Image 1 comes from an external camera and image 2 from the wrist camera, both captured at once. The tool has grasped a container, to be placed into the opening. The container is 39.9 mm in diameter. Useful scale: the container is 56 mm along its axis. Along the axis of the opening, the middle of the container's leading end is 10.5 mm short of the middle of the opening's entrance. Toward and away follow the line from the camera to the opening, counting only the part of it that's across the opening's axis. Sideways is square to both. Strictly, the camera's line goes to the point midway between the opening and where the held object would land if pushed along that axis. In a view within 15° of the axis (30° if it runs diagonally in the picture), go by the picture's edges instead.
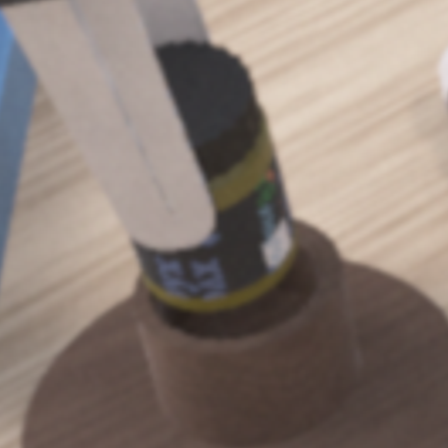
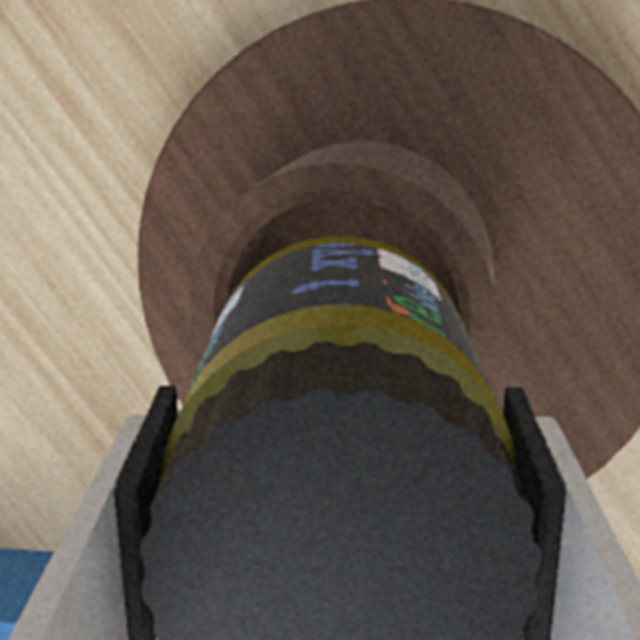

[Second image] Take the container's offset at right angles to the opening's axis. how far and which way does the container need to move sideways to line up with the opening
3 mm left
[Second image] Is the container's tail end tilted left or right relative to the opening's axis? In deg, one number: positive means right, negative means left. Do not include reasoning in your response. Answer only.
8
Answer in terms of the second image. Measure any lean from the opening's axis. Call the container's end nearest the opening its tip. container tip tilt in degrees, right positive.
-8
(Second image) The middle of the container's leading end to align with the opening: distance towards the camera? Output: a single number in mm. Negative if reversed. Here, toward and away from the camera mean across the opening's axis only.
2
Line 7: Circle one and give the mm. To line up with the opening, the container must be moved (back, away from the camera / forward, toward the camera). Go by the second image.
Forward, toward the camera, 2 mm
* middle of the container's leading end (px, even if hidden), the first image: [220, 254]
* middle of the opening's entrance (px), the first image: [237, 280]
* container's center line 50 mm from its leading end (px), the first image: [178, 114]
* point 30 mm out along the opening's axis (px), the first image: [216, 187]
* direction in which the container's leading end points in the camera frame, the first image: [0.09, 0.69, 0.72]
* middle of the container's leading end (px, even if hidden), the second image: [340, 353]
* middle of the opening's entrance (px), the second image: [339, 317]
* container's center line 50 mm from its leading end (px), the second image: [340, 537]
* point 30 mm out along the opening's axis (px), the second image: [305, 387]
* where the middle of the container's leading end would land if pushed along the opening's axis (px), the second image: [349, 331]
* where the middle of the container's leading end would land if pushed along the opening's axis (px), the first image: [227, 285]
